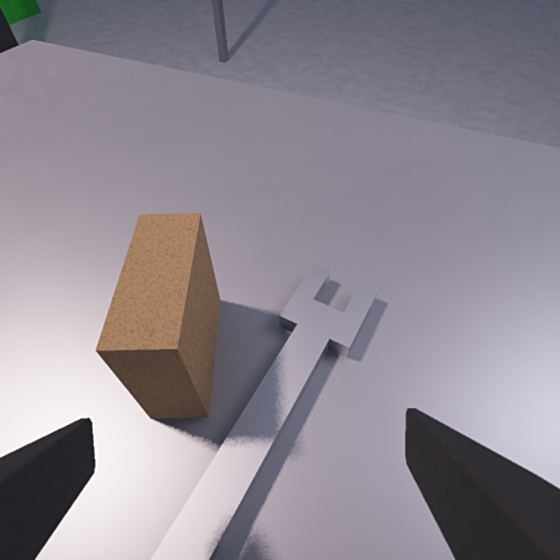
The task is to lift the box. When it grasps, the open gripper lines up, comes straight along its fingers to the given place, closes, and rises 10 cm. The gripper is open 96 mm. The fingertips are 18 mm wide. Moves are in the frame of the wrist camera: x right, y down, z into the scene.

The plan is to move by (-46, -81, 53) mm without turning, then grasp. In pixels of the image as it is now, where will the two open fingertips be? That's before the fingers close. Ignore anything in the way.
(50, 211) and (263, 205)

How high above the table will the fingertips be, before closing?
80 mm

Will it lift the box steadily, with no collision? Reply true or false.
false
